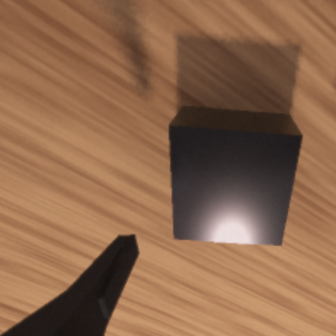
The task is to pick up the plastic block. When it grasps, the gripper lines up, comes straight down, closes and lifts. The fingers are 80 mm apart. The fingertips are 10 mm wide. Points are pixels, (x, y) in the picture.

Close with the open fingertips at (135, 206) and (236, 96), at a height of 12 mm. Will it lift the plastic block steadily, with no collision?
No.
